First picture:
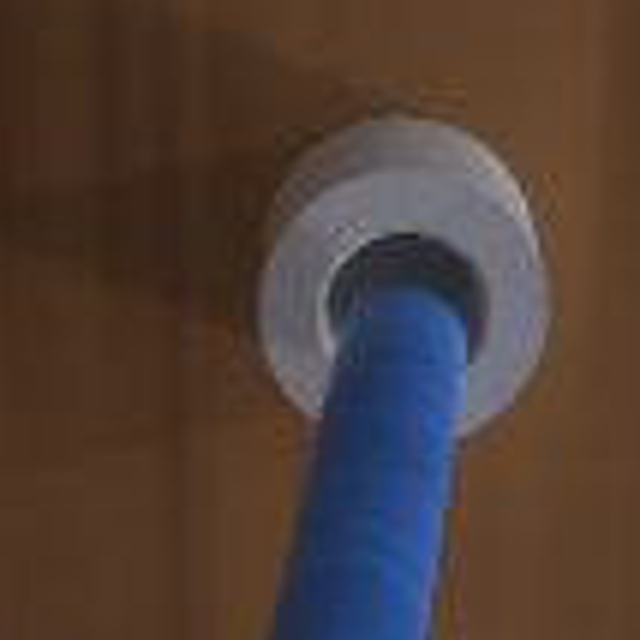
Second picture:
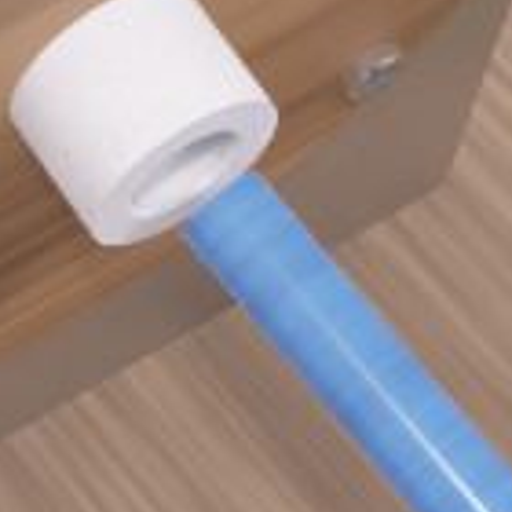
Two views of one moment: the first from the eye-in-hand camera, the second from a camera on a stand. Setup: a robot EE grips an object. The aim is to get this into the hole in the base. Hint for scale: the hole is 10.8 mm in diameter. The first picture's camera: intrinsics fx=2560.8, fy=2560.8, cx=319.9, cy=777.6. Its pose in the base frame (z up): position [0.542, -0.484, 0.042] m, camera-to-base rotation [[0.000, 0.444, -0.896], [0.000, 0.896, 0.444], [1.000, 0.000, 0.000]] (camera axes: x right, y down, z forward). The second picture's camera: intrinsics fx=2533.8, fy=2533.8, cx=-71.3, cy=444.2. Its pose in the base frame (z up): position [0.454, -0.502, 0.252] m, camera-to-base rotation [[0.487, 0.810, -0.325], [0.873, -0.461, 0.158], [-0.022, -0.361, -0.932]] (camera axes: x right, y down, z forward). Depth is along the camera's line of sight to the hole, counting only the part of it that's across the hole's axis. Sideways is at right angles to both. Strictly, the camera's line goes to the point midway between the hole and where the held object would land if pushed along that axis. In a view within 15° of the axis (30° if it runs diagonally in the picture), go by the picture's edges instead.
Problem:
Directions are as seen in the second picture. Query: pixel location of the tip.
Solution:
(218, 203)
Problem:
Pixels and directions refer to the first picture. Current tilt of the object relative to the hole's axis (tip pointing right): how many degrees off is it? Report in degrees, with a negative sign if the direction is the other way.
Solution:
7
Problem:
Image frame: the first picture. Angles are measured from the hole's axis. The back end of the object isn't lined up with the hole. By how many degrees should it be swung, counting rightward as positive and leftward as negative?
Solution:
+7°
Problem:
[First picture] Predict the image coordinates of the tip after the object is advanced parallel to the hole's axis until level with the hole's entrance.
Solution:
(400, 327)
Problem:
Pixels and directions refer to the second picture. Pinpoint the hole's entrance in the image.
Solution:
(185, 174)
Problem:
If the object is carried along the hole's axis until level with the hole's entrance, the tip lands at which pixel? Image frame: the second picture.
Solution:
(194, 170)
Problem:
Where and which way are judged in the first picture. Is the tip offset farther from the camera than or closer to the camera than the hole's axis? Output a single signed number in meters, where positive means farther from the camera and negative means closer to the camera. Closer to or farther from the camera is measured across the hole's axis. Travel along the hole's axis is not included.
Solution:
0.0010
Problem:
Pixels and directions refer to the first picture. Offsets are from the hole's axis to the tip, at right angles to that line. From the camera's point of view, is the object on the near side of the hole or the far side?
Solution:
The far side.
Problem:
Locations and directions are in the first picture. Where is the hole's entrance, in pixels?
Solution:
(403, 313)
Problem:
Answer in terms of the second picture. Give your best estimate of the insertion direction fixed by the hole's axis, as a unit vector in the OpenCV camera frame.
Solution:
[-0.52, -0.79, 0.32]
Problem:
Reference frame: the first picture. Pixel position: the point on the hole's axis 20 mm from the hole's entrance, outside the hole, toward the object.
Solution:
(412, 416)
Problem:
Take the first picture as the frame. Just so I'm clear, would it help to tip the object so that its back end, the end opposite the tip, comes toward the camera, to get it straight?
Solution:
Yes
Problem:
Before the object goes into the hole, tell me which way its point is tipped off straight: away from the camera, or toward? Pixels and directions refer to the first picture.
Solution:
Toward
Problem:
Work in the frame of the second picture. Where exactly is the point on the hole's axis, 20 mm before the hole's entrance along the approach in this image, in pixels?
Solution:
(311, 348)
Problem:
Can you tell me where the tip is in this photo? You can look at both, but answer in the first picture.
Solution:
(402, 346)
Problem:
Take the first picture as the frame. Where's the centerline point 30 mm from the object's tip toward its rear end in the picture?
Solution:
(359, 570)
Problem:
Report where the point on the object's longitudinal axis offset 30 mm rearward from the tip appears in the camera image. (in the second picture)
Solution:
(436, 461)
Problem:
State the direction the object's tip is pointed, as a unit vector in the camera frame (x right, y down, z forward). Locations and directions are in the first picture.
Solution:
[0.11, -0.57, 0.82]
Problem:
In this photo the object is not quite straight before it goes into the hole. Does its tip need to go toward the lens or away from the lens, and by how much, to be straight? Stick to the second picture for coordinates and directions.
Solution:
Away from the lens, 8°
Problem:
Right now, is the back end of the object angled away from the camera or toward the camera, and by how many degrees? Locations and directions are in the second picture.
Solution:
Away from the camera, 8 degrees
